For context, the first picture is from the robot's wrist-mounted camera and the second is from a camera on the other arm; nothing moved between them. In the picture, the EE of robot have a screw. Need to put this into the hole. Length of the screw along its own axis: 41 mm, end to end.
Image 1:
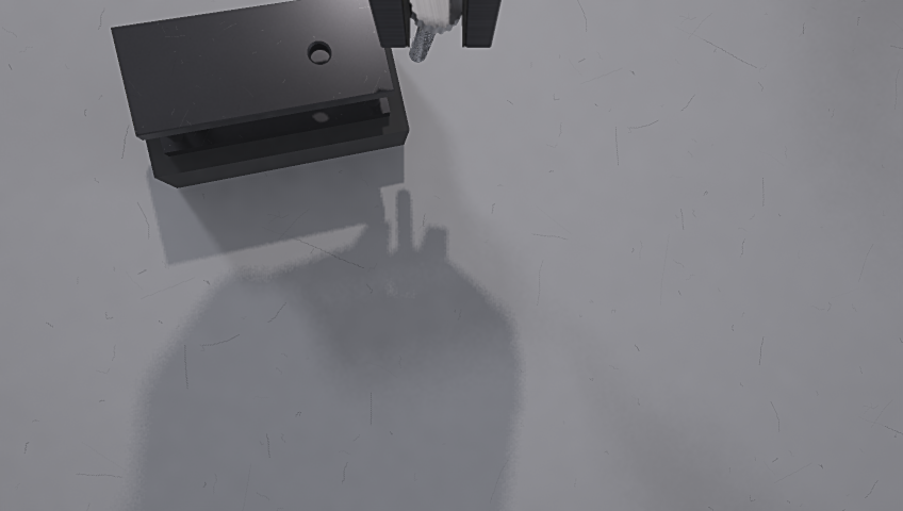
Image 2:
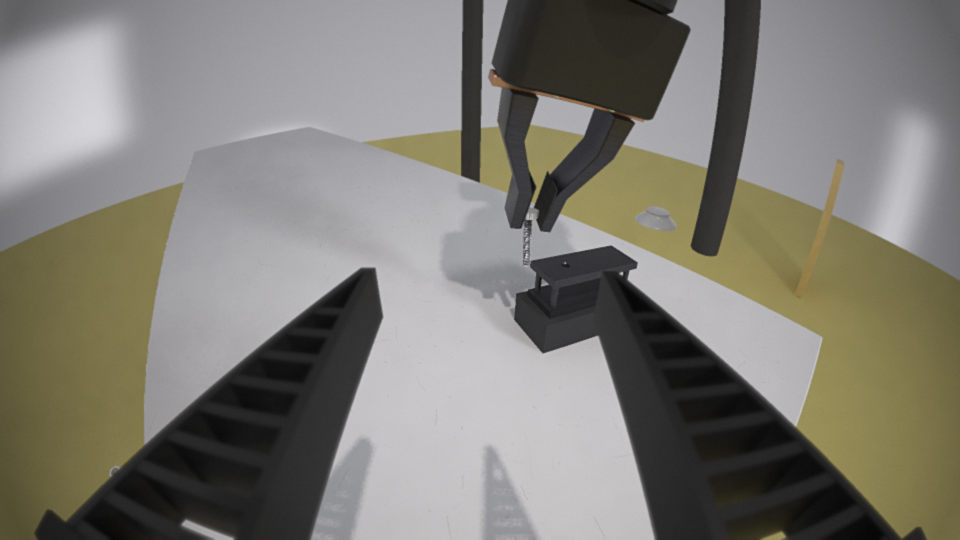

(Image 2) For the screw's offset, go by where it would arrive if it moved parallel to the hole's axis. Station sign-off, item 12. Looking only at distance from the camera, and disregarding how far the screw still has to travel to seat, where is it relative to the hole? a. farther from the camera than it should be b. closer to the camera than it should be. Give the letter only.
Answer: b
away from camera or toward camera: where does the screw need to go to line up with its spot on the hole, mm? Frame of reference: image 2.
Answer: away from camera, 12.4 mm
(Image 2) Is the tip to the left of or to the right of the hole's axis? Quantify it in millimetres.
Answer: 29.2 mm left
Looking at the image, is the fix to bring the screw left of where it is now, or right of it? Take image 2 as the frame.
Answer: The fix is to bring it right.
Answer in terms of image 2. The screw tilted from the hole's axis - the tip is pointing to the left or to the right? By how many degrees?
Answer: 2° right
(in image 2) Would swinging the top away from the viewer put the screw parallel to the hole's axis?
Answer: No
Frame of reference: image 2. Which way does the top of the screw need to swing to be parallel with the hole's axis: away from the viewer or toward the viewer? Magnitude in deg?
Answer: 2° toward
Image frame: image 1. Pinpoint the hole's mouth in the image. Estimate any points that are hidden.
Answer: (319, 52)
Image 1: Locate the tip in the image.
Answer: (417, 54)
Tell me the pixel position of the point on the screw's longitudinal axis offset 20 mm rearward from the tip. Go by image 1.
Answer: (426, 31)
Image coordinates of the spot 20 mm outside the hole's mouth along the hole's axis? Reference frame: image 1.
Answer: (315, 26)
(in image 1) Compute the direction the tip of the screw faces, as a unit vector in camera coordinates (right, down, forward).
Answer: [-0.17, -0.03, 0.98]
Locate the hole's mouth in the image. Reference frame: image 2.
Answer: (565, 265)
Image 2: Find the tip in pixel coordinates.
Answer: (526, 264)
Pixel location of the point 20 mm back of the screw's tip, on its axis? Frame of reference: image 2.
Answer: (527, 239)
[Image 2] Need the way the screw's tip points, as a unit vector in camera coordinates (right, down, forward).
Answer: [0.01, 0.89, 0.45]
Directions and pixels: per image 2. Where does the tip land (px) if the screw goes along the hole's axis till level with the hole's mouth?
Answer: (525, 268)
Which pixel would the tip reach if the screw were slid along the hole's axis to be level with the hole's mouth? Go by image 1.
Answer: (416, 57)
